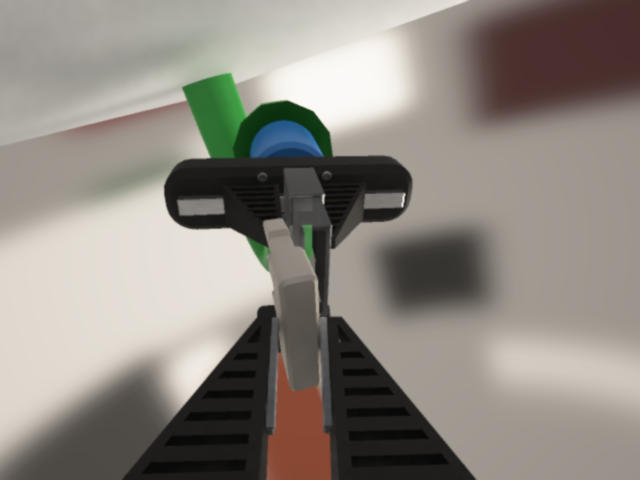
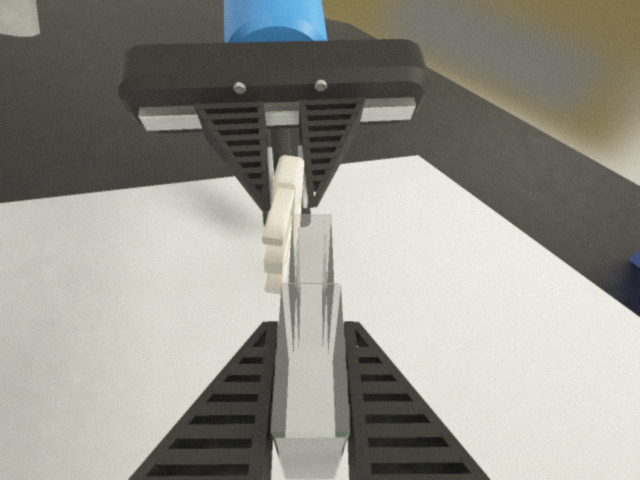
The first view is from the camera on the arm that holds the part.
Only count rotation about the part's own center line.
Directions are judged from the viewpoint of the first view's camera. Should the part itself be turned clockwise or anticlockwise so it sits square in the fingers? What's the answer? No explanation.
clockwise

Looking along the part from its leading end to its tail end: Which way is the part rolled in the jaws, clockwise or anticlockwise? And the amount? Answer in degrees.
3.7° clockwise
